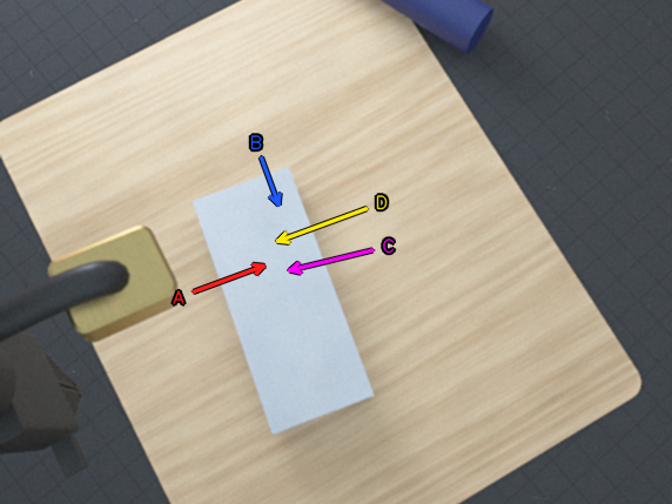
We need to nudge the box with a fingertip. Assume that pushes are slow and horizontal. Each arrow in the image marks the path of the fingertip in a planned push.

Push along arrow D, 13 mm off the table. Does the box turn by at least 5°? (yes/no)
yes
